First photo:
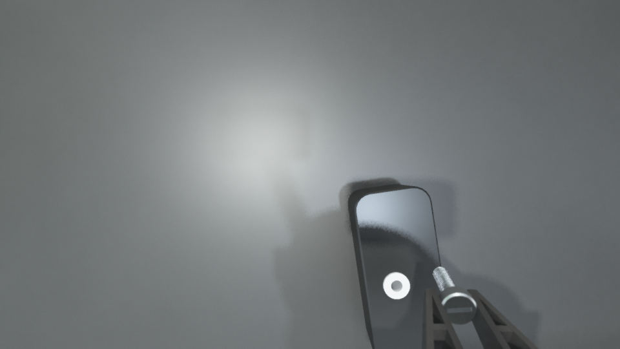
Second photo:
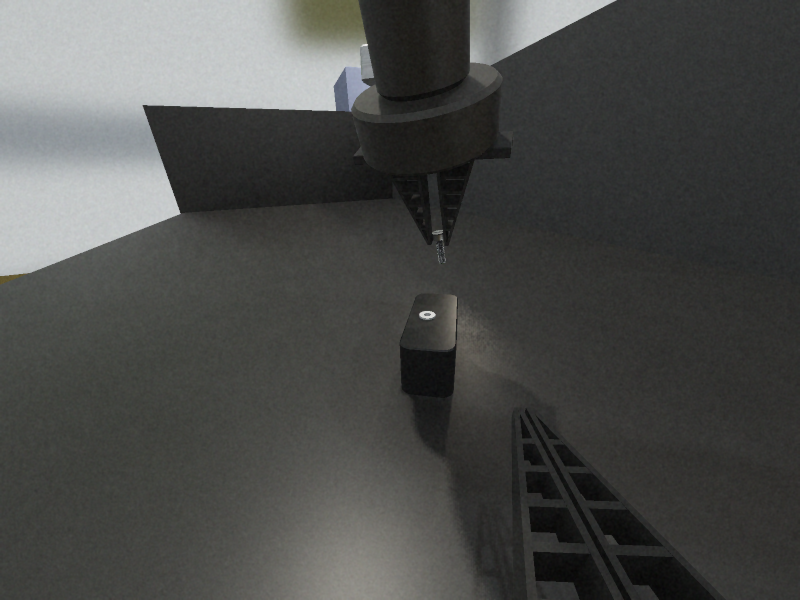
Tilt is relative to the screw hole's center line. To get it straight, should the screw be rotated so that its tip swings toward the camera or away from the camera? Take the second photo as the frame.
Toward the camera
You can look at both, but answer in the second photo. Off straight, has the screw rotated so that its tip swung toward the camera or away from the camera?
Away from the camera
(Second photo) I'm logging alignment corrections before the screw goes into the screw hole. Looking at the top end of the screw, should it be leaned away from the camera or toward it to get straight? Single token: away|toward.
away
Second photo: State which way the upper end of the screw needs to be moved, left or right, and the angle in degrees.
Right, 9 degrees
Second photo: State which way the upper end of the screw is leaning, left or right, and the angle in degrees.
Left, 9 degrees
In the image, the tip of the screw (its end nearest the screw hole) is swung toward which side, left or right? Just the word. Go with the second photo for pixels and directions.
right
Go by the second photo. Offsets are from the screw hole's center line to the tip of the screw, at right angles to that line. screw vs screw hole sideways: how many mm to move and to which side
12.0 mm, left
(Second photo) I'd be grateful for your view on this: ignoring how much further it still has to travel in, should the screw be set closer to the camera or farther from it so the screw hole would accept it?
closer
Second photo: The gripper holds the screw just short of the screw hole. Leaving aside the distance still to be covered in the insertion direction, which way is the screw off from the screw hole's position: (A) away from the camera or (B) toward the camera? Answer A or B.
A
